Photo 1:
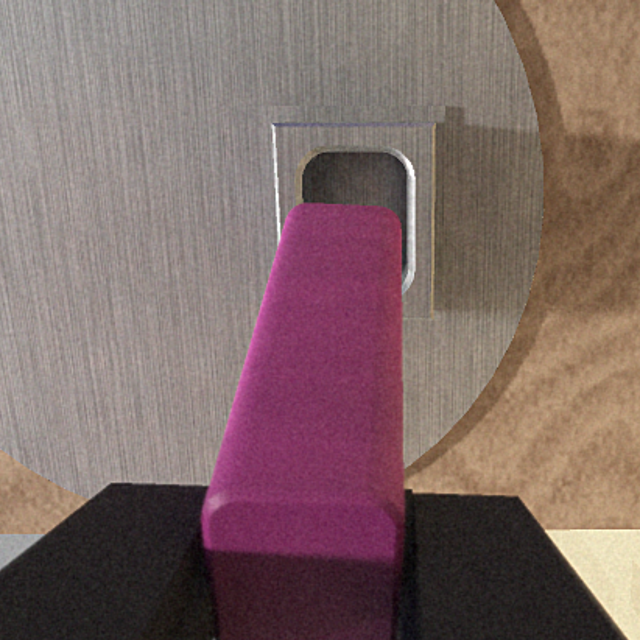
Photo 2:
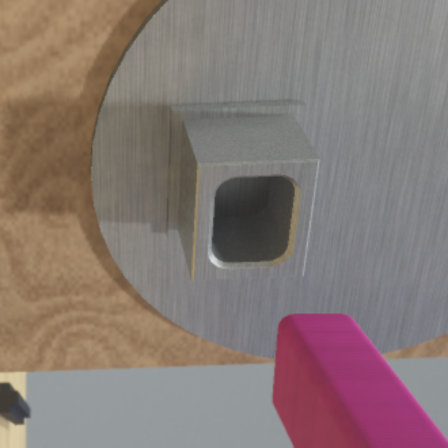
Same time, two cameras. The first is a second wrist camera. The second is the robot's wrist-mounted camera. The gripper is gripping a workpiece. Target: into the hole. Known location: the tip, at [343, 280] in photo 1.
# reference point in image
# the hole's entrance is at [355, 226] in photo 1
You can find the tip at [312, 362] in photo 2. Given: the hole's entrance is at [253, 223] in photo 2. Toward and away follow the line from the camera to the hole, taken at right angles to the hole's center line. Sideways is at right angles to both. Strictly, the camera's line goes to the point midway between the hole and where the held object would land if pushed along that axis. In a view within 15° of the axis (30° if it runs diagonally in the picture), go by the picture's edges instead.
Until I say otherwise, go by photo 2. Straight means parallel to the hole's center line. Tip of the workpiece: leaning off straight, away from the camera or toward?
Away
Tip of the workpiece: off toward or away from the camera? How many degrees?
Away, 13°
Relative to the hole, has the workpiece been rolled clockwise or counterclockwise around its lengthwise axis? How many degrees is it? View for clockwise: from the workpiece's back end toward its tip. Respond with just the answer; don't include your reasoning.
Clockwise, 3°
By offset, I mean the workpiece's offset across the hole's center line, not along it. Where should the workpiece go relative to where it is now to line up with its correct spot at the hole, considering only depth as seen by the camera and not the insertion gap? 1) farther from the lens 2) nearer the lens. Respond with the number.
1
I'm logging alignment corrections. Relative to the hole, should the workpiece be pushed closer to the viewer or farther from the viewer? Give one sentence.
It should be pushed farther from the viewer.
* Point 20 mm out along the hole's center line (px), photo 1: [349, 249]
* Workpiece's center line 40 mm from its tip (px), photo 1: [307, 579]
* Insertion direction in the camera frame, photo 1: [-0.02, -0.37, 0.93]
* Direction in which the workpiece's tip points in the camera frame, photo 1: [-0.01, -0.58, 0.81]
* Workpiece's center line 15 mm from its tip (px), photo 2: [354, 431]
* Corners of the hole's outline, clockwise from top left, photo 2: [217, 181], [298, 177], [287, 263], [211, 266]
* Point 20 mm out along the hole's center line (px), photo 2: [285, 302]
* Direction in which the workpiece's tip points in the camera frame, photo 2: [0.00, -0.25, 0.97]
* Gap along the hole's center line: 3.31 cm
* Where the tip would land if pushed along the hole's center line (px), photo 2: [253, 218]
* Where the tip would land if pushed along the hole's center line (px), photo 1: [356, 233]
